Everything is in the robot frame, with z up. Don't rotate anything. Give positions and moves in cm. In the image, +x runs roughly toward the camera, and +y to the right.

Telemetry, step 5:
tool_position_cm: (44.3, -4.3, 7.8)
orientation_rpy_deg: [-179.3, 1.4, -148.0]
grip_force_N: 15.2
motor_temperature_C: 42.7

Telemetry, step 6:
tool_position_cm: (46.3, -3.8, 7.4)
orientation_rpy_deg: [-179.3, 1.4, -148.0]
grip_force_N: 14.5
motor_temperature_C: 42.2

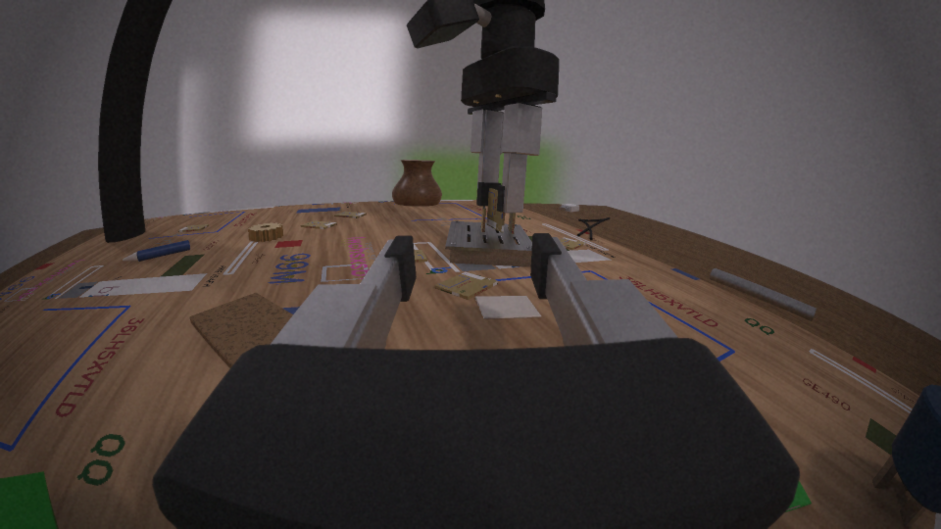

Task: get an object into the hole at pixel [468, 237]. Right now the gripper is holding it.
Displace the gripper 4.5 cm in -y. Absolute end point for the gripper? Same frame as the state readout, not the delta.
(46.3, -8.3, 7.4)

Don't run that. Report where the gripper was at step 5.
(44.3, -4.3, 7.8)
